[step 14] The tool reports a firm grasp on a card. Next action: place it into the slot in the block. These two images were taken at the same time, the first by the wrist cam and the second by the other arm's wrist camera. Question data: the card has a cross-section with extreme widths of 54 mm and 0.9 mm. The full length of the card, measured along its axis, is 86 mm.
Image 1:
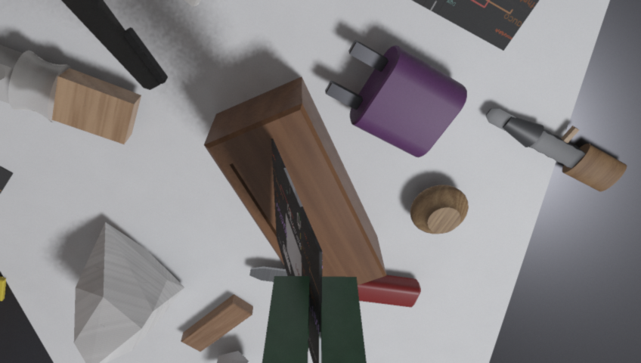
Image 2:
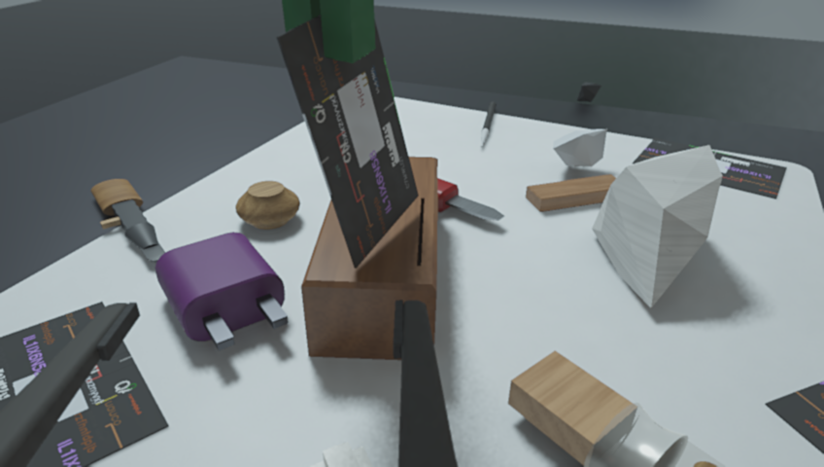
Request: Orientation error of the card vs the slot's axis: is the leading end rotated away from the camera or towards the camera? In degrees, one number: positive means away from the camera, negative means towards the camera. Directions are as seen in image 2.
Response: 0
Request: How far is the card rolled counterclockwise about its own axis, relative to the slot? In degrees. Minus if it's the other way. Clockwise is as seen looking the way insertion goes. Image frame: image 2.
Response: -24
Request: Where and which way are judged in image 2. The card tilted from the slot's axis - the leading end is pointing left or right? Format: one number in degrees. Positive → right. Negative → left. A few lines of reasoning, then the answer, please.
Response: Leading end at (389, 229)
50 mm back along its center line: (355, 113)
If it were straight, that would be at (388, 110)
The difference has a component of 32.5 px left
At about 2.77 px/mm, that's 32.5 / 2.77 = 11.7 mm
Its tail end leans asin(11.7 / 50) = 14° that way, so its leading end points right
=> 14
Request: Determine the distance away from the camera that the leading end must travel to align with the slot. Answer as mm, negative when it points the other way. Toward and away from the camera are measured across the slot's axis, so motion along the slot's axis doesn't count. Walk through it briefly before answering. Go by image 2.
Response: Image 2: leading end at (389, 229), slot at (421, 228)
Image 1: leading end at (274, 191), slot at (258, 206)
Let g be the gap along the axis, d the offset away from image 2's camera, and s the offset to the right in image 2
s ≈ -13.1 mm
In image 2 it looks -0.6 mm out along the axis: 0.86 g + 0.51 d + 0.02 s = -0.6
In image 1 it looks 6.6 mm across the axis (right is positive): 0.6 d - 0.8 s = 6.6
Solving: g = 3.4 mm, d = -6.5 mm
=> 6.5
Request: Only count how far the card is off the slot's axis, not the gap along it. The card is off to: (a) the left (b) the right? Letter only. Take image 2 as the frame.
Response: a
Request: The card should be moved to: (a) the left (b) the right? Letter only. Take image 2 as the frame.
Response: b
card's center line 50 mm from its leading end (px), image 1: (296, 253)
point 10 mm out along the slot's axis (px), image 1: (256, 219)
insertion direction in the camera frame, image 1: [-0.04, -0.54, 0.84]
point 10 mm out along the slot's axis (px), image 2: (421, 207)
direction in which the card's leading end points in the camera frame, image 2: [0.22, 0.83, 0.50]
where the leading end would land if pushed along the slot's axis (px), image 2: (389, 236)
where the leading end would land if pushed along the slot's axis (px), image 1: (275, 187)
